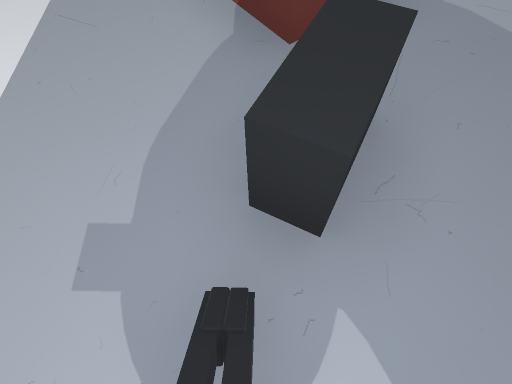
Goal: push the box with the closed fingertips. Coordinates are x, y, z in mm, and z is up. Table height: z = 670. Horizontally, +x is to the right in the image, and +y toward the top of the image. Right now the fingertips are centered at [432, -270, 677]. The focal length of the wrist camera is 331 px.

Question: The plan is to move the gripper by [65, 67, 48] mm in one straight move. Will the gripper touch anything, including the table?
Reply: Yes.

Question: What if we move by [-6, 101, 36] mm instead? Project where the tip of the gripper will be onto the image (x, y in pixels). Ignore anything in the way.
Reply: [218, 17]

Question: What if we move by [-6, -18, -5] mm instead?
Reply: [210, 365]

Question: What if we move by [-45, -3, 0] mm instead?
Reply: [92, 312]

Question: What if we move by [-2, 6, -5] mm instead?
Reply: [225, 287]
